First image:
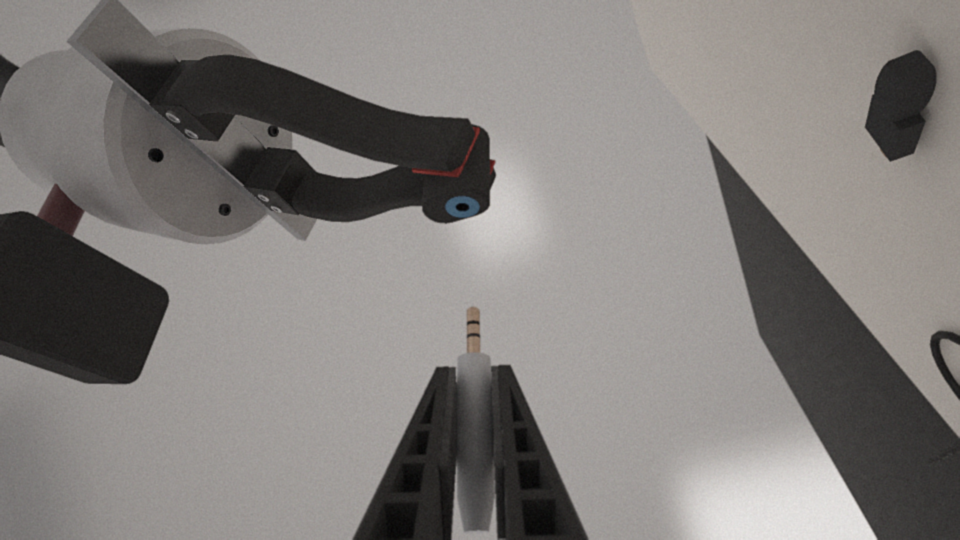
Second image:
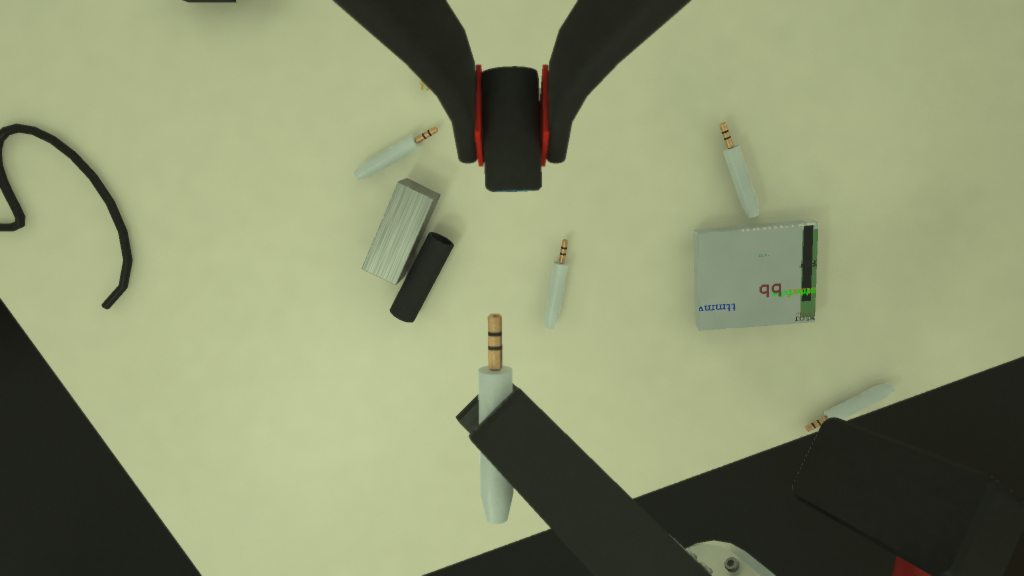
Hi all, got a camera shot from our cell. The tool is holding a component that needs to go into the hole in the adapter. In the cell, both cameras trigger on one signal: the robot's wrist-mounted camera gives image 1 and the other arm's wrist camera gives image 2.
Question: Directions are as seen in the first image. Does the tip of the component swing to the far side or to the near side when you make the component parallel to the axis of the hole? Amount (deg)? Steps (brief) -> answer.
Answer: Tip at (473, 308)
50 mm back along its center line: (476, 514)
If it were straight, that would be at (471, 513)
The difference has a component of 1.0 px to the far side
At about 0.78 px/mm, that's 1.0 / 0.78 = 1.3 mm
Its tail end leans asin(1.3 / 50) = 1° that way, so its tip points to the near side
Answer: far side, 1°
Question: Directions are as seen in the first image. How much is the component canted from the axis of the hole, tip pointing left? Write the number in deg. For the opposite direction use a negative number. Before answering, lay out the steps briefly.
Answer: Tip at (473, 308)
50 mm back along its center line: (476, 514)
If it were straight, that would be at (471, 513)
The difference has a component of 4.6 px right
At about 4.62 px/mm, that's 4.6 / 4.62 = 1.0 mm
Its tail end leans asin(1.0 / 50) = 1° that way, so its tip points left
Answer: 1
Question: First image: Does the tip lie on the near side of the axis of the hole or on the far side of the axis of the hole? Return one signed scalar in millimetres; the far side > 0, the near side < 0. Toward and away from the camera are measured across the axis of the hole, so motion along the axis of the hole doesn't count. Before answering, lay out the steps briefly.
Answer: The first image: tip at (473, 308), hole at (462, 207)
The second image: tip at (494, 314), hole at (514, 190)
Let g be the gap along the axis, d the offset away from the first image's camera, and s the offset to the right in the first image
s ≈ 3.2 mm
In the first image it looks 26.4 mm out along the axis: 0.78 g + 0.62 d - 0.01 s = 26.4
In the second image it looks -6.0 mm across the axis (right is positive): -0.93 d - 0.37 s = -6.0
Solving: g = 29.8 mm, d = 5.2 mm
Answer: 5.2
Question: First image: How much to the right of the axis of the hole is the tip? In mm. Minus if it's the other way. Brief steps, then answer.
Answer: Tip at (473, 308), hole at (462, 207)
Gap along the axis ≈ 29.6 mm
Pushed straight in, it lands at (473, 218)
Its miss has a component of 11.3 px right
Scale that way ≈ 3.5 px/mm
Offset = 11.3 / 3.5 = 3.2 mm
Answer: 3.2
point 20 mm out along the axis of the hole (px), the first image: (461, 267)
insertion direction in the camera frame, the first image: [0.00, -0.85, 0.53]
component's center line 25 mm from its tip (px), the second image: (495, 412)
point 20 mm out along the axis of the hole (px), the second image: (517, 274)
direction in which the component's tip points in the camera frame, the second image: [-0.01, -0.99, -0.14]
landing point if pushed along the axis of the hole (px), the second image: (489, 191)
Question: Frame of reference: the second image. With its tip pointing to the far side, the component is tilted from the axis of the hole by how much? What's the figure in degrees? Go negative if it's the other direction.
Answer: -1
